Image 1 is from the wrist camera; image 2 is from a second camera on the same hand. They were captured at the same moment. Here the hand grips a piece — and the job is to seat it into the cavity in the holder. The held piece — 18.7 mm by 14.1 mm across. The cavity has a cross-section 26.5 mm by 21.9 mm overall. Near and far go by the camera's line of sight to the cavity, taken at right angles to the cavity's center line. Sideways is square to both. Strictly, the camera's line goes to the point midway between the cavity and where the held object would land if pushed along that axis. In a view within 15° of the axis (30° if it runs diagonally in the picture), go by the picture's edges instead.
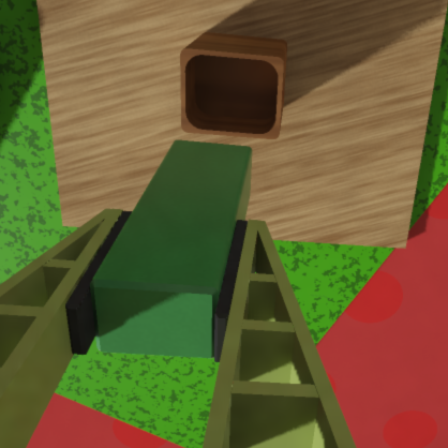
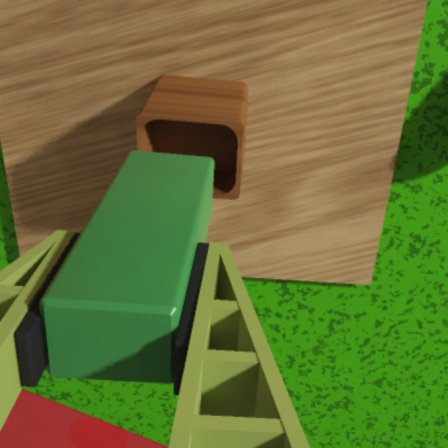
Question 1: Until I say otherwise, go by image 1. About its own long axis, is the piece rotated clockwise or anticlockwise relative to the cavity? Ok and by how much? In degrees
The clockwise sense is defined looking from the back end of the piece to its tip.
1 deg clockwise
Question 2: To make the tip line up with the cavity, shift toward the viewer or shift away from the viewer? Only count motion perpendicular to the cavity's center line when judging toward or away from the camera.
toward
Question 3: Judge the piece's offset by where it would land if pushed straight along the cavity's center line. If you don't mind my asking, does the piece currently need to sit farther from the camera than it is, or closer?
closer
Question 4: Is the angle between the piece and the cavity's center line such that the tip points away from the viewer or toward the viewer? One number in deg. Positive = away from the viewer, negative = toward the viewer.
-3
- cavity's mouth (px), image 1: [231, 95]
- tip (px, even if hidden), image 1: [213, 168]
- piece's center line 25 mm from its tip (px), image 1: [194, 217]
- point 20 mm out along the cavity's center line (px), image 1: [222, 113]
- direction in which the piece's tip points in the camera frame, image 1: [-0.04, -0.47, 0.88]
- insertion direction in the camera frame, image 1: [-0.05, -0.42, 0.91]
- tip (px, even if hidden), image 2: [171, 181]
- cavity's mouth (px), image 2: [189, 158]
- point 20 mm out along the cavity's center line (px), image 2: [180, 190]
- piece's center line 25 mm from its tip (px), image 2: [152, 233]
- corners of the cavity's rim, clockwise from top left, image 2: [141, 117], [238, 125], [235, 196], [143, 189]
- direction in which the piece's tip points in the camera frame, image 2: [-0.04, -0.47, 0.88]
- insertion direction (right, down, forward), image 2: [-0.04, -0.52, 0.85]
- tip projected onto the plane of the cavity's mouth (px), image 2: [190, 125]
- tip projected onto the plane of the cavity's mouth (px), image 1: [230, 128]
